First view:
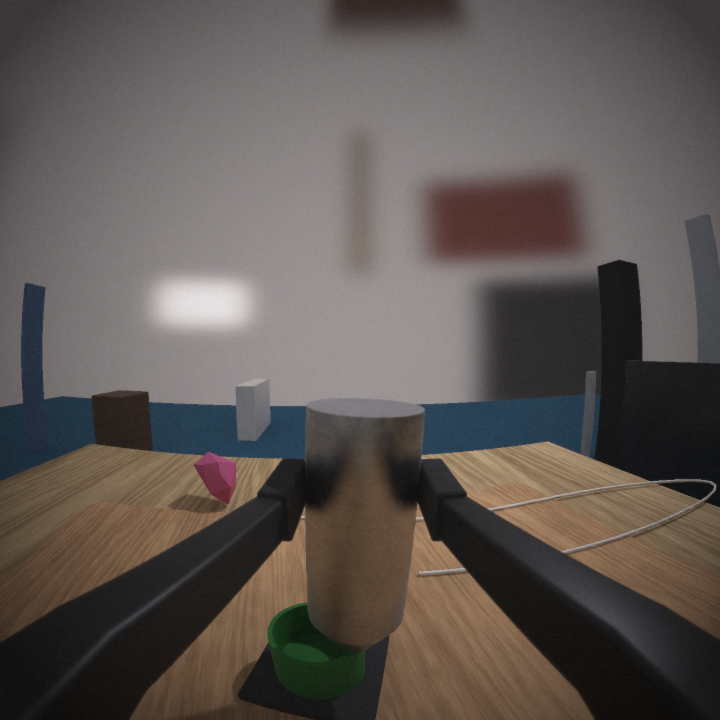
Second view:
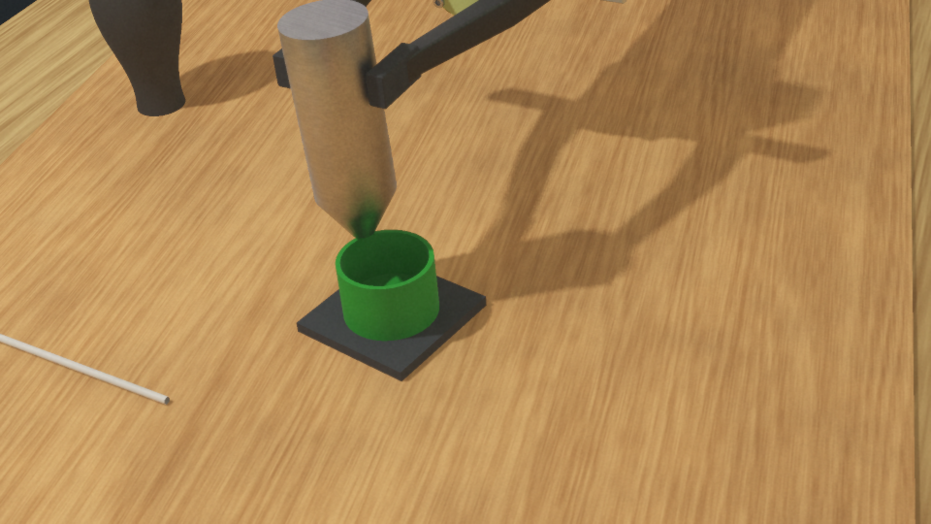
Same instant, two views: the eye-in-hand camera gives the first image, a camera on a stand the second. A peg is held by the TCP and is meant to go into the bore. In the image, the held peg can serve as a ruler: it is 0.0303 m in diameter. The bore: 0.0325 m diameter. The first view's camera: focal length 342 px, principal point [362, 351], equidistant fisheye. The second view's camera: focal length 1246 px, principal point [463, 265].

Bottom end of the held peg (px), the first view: [354, 644]
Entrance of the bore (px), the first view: [316, 631]
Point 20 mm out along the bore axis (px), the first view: [312, 593]
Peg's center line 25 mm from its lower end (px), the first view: [356, 595]
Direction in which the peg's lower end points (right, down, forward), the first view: [-0.04, 1.00, 0.00]
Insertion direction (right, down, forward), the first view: [0.00, 1.00, 0.00]
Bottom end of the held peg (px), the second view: [363, 231]
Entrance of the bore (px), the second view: [384, 258]
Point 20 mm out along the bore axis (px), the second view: [378, 213]
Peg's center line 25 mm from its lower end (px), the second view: [352, 174]
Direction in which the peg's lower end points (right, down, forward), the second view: [0.11, 0.80, 0.59]
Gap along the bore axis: 2.4 mm
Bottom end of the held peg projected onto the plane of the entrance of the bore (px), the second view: [364, 236]
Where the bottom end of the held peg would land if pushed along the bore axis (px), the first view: [354, 648]

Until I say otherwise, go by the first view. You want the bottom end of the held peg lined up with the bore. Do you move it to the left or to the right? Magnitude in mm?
13.1 mm left

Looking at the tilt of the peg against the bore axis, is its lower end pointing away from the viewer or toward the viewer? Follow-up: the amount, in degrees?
0°

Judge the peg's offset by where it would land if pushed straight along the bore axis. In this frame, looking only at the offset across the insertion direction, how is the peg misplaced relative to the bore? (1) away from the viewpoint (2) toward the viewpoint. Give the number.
2

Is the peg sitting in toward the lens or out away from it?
in

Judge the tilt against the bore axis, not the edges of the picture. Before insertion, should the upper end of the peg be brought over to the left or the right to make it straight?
left

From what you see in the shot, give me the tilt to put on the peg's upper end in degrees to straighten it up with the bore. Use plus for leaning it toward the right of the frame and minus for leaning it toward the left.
-2°
